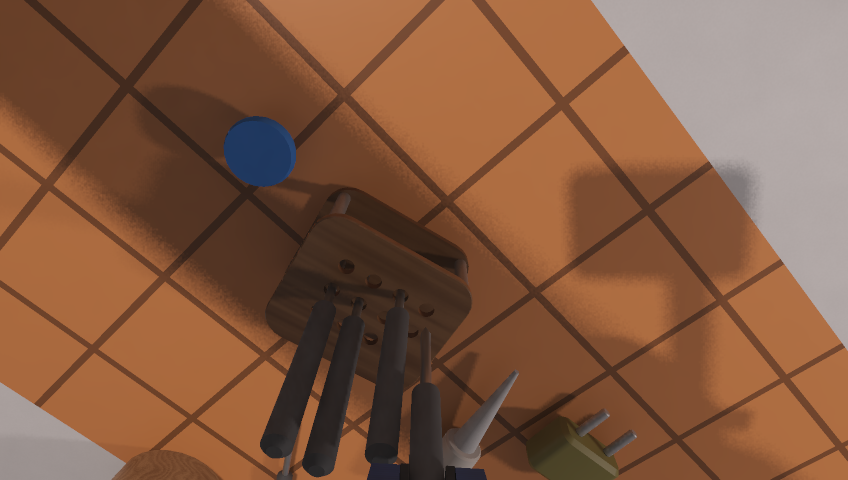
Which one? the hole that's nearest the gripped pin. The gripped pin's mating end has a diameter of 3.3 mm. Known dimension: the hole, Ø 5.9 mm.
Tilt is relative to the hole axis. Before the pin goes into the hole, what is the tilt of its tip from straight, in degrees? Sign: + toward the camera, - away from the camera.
-8°
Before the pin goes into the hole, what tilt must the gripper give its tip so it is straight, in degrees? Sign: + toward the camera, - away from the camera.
+8°
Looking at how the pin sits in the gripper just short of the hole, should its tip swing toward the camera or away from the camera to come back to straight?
Its tip should swing 8° toward the camera.
